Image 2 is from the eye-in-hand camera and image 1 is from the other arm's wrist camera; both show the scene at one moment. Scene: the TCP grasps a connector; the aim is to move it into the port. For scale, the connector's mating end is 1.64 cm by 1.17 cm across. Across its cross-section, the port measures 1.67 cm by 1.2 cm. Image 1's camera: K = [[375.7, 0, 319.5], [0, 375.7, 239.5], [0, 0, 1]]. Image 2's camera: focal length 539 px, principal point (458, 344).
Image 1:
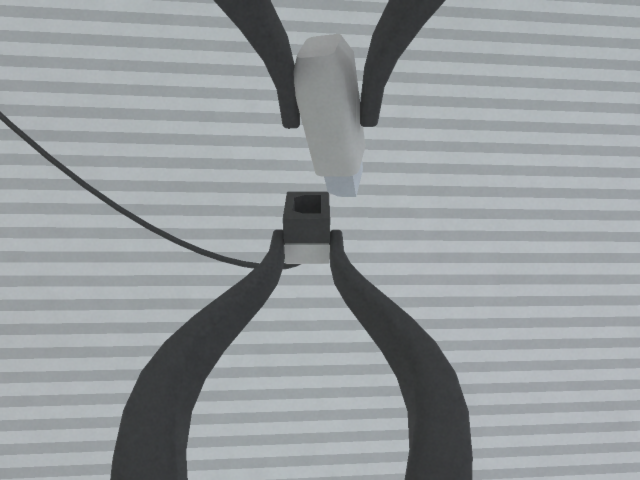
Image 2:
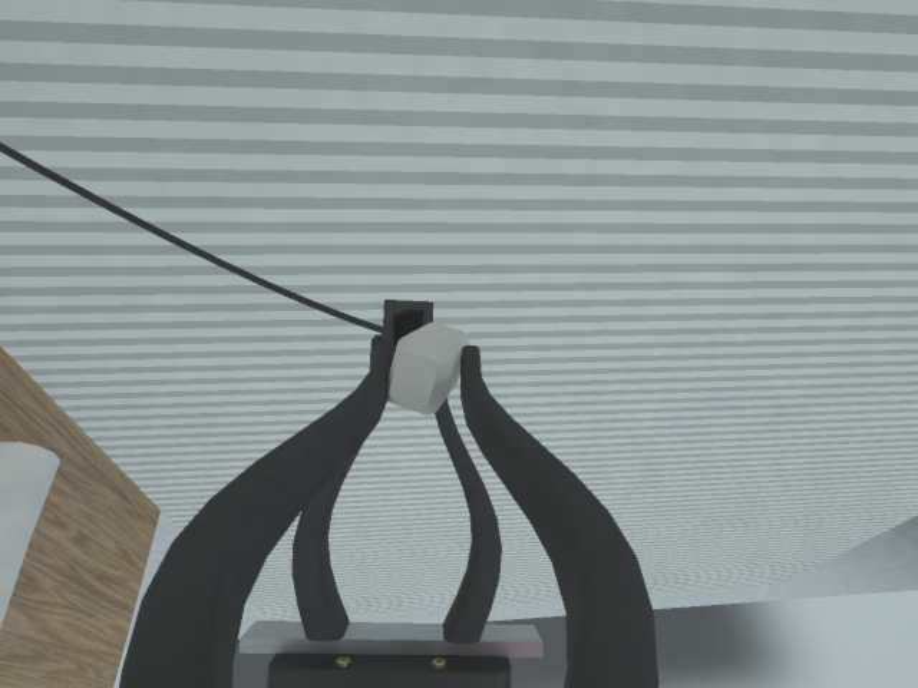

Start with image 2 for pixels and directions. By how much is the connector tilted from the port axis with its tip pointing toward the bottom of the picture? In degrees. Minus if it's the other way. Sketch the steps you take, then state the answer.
Tip at (447, 349)
50 mm back along its center line: (415, 378)
If it were straight, that would be at (451, 335)
The difference has a component of 42.4 px toward the bottom of the picture
At about 3.63 px/mm, that's 42.4 / 3.63 = 11.7 mm
Its rear end leans asin(11.7 / 50) = 14° that way, so its tip points toward the top of the picture
Answer: -14
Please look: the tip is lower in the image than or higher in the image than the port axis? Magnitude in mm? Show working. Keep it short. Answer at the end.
Tip at (447, 349), port at (407, 330)
Gap along the axis ≈ 13.7 mm
Pushed straight in, it lands at (446, 352)
Its miss has a component of 21.7 px toward the bottom of the picture
Scale that way ≈ 2.54 px/mm
Offset = 21.7 / 2.54 = 8.5 mm
Answer: lower, 8.5 mm
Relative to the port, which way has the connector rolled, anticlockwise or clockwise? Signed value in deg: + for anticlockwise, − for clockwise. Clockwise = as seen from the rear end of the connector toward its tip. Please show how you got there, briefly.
Across its tip, its midline runs from (432, 345) to (462, 354)
Matched to the port, that would run from (431, 349) to (462, 350)
So it's rolled about 15° clockwise
Answer: -15
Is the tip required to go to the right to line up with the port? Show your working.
Tip at (447, 349), port at (407, 330)
Gap along the axis ≈ 13.7 mm
Pushed straight in, it lands at (446, 352)
Its miss has a component of 38.7 px to the right
Scale that way ≈ 2.56 px/mm
Offset = 38.7 / 2.56 = 15.1 mm
Answer: no
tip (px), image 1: (345, 182)
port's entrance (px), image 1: (307, 203)
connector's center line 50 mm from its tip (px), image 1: (321, 53)
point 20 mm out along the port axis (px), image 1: (306, 160)
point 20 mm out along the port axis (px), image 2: (404, 324)
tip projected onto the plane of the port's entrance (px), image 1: (343, 213)
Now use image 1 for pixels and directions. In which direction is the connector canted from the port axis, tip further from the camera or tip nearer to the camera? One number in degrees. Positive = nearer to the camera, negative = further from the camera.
-14
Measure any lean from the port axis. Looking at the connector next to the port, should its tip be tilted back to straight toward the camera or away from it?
Its tip should be tilted back toward the camera.
